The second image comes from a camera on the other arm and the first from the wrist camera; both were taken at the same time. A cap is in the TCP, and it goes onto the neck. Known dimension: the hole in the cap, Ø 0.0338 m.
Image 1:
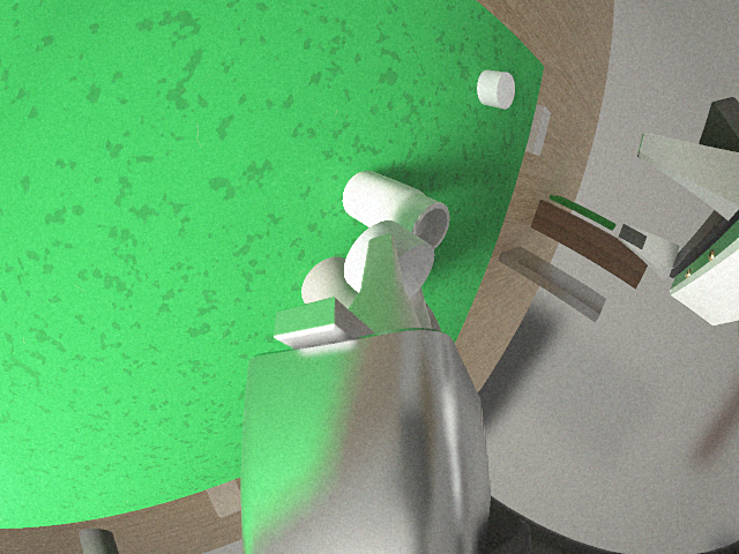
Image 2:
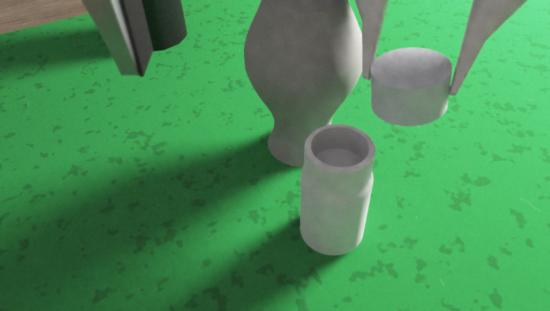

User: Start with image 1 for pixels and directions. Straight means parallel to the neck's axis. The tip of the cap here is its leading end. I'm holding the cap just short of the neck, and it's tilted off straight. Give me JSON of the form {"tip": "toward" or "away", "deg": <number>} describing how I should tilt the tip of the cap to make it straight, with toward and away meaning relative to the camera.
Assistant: {"tip": "away", "deg": 7}

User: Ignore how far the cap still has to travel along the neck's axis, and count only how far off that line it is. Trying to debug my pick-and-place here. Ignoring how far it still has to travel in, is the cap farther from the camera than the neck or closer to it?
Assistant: Closer

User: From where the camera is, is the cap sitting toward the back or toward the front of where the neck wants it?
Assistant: front

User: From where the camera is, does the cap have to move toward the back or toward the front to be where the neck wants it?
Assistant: back

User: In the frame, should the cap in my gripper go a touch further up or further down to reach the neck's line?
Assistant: up

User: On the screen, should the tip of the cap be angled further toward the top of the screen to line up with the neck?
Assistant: No

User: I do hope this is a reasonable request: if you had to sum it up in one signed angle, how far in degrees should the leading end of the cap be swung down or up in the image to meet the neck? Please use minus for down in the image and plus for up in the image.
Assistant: -3°

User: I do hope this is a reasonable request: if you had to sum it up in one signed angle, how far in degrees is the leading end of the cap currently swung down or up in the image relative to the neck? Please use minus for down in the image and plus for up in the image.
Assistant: +3°
